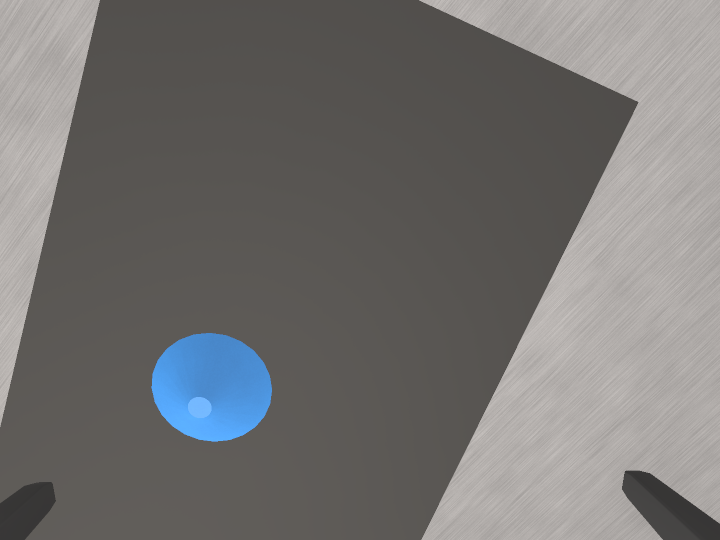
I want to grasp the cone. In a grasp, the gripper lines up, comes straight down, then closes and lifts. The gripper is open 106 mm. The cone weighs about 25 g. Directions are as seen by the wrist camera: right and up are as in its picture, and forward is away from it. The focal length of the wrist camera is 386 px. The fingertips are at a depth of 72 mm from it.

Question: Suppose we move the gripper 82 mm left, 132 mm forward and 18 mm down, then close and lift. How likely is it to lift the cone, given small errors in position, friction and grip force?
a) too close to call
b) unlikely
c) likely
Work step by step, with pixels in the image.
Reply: Open fingertips: (97, 381) and (301, 379)
Their height above the table: 14 mm
Way in: clear.
The fingers overlap it by 2 mm from their tips.
They meet a corner or a slope.
That's too steep for friction to hold.
Answer: b

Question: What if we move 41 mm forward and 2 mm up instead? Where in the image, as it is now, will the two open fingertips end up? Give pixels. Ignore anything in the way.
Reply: (166, 402) and (529, 398)

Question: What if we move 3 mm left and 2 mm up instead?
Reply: (38, 482) and (608, 471)

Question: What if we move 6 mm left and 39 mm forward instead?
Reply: (142, 412) and (511, 407)

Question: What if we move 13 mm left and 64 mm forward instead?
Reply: (161, 386) and (463, 383)
